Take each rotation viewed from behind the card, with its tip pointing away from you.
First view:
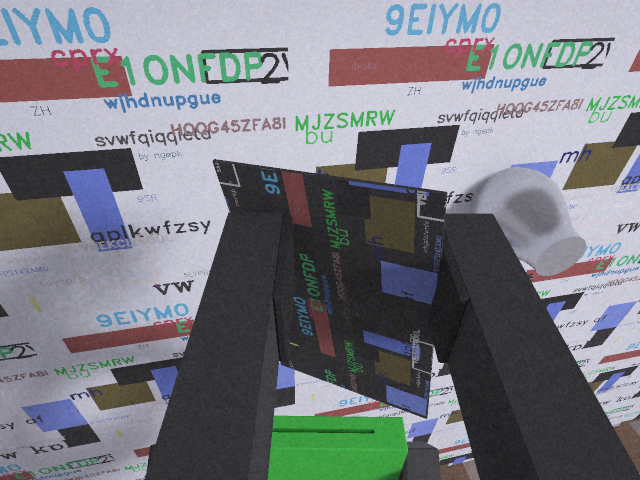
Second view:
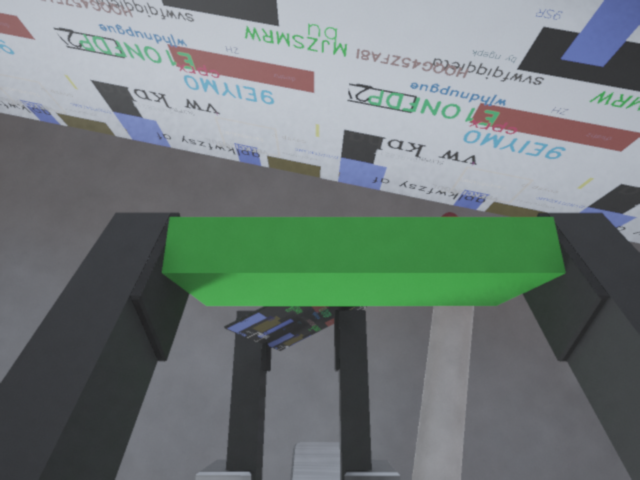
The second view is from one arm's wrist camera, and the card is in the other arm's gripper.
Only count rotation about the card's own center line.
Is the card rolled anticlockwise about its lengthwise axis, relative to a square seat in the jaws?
no

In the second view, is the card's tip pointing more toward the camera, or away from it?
toward

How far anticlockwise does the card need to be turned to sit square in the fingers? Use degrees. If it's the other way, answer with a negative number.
25
